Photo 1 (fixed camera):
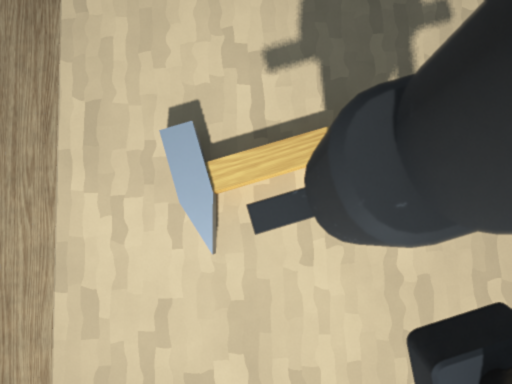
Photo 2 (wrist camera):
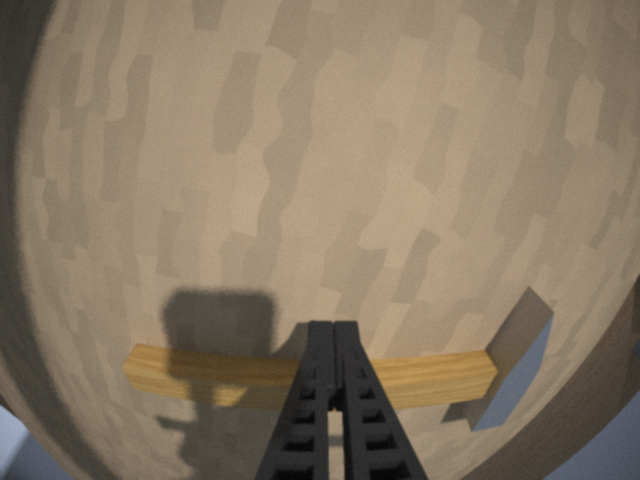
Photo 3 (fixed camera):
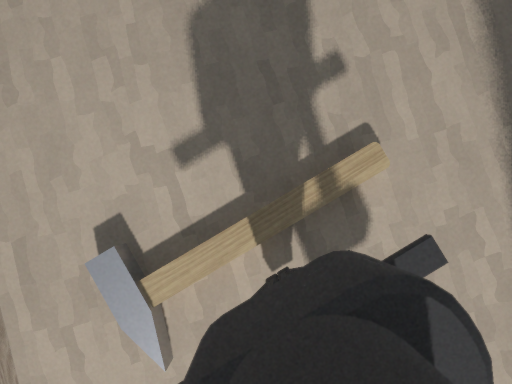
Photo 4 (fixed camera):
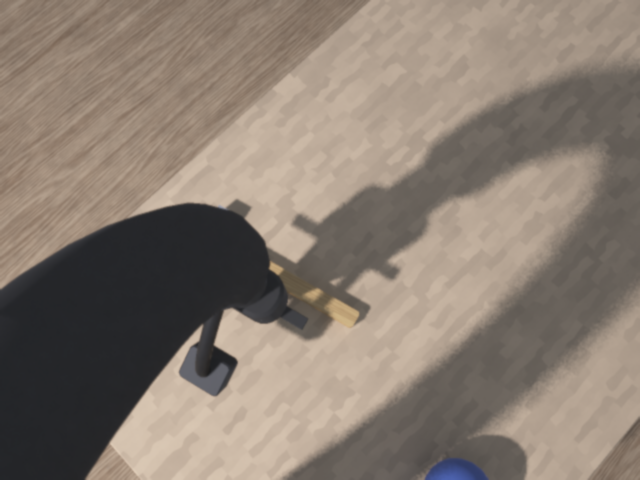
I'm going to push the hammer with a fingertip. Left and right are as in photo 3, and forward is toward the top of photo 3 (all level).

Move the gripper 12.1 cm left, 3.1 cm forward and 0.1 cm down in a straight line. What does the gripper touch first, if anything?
The hammer
